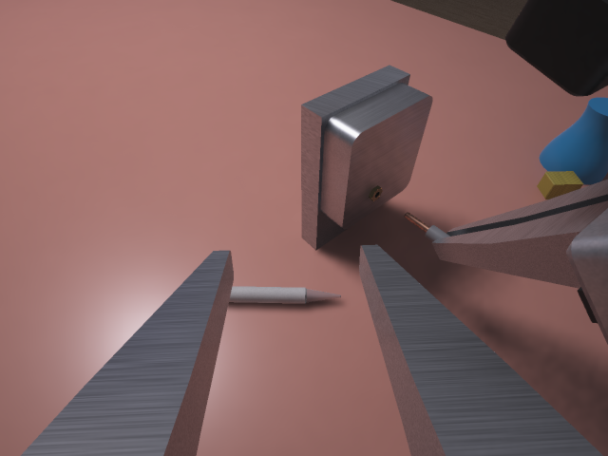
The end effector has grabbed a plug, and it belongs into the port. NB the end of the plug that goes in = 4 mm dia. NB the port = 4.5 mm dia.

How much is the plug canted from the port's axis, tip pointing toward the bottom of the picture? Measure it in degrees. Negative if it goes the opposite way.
0
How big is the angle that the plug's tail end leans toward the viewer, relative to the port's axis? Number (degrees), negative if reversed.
0
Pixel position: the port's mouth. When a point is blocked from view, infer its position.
(377, 194)
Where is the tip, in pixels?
(405, 214)
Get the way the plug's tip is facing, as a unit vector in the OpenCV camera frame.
[-0.65, -0.57, 0.50]
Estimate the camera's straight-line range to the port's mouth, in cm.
24.7 cm
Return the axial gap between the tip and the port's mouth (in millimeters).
24 mm
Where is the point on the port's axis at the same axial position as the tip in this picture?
(405, 214)
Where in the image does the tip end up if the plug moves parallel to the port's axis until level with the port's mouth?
(377, 194)
